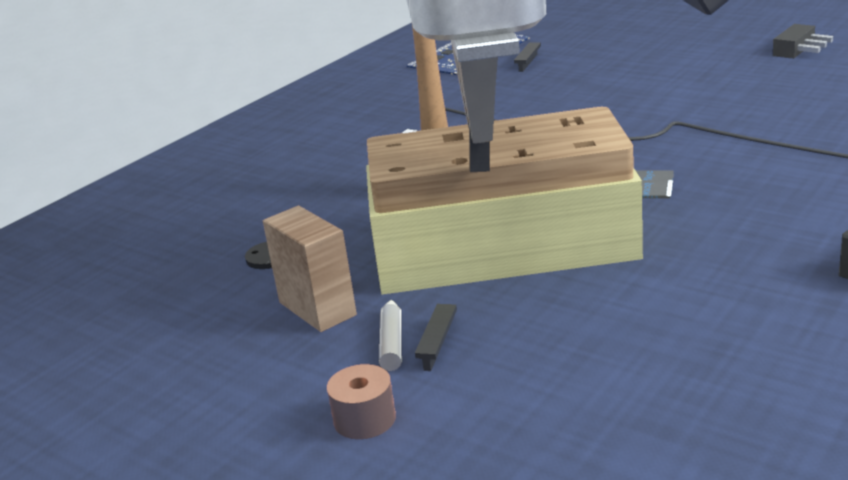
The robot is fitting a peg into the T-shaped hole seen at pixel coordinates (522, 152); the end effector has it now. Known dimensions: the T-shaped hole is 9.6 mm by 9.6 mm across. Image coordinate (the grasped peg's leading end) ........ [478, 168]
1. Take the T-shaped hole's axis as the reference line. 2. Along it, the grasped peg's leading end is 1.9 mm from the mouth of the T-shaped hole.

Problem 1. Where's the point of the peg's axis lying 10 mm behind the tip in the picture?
[478, 148]
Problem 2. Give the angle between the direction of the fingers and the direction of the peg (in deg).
5°
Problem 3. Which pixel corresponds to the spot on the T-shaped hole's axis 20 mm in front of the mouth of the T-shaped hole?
[519, 114]
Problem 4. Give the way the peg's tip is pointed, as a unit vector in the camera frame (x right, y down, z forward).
[0.02, 0.88, 0.47]
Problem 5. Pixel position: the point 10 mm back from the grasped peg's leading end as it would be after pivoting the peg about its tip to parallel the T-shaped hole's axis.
[476, 148]
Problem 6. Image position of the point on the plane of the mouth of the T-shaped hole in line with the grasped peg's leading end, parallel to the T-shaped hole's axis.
[478, 171]
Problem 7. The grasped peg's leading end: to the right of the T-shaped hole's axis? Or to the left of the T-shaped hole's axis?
left
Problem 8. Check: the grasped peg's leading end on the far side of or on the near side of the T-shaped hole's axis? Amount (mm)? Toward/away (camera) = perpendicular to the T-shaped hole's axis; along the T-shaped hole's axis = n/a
near side, 17.4 mm
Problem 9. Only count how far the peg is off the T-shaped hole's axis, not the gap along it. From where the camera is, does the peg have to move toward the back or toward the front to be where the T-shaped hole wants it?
back
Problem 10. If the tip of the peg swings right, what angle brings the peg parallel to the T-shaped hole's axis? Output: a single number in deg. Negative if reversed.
5
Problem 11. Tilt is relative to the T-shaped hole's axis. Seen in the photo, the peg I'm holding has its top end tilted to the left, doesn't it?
No
